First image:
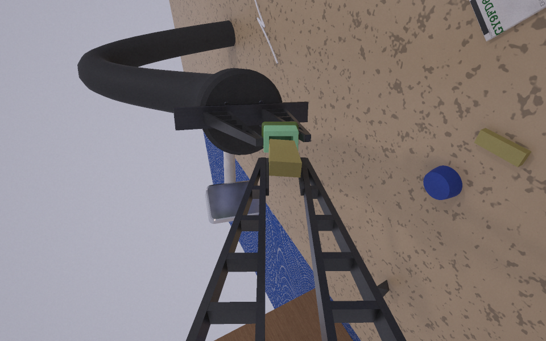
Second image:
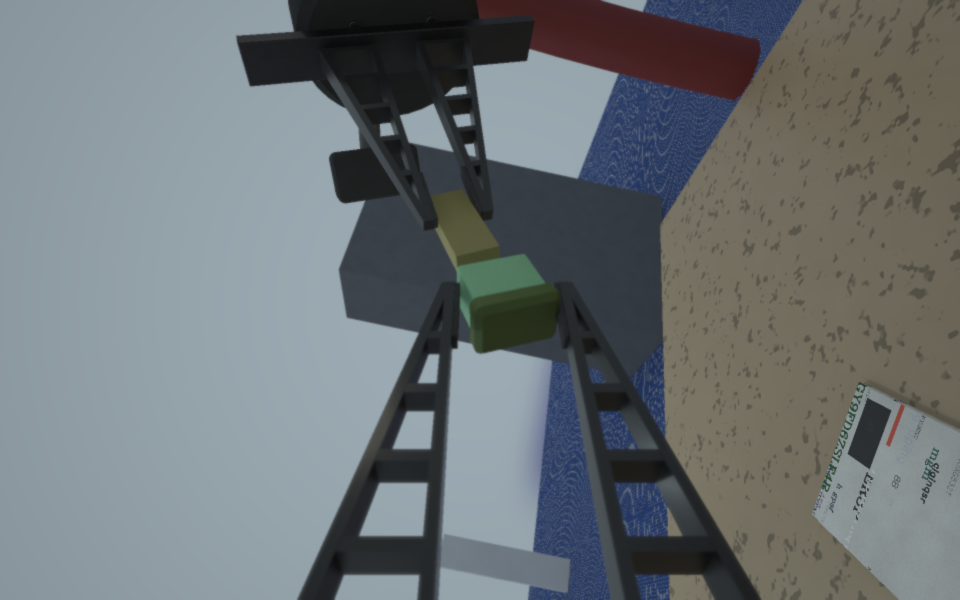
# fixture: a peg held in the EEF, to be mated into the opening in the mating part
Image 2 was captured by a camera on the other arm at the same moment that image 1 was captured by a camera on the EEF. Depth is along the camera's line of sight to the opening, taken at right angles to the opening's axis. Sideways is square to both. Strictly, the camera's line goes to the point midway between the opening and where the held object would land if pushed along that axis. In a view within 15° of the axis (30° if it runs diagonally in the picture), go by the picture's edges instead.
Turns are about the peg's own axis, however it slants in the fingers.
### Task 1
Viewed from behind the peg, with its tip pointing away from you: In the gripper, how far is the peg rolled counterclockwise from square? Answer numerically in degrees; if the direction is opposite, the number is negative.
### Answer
-4
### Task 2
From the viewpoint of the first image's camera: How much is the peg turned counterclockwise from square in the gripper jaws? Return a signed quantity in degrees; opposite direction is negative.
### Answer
-4
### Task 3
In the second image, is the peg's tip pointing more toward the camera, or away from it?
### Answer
Toward
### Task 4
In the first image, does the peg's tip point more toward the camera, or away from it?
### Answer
Away
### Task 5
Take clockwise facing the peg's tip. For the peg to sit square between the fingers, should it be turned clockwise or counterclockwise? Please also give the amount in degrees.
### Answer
4° clockwise
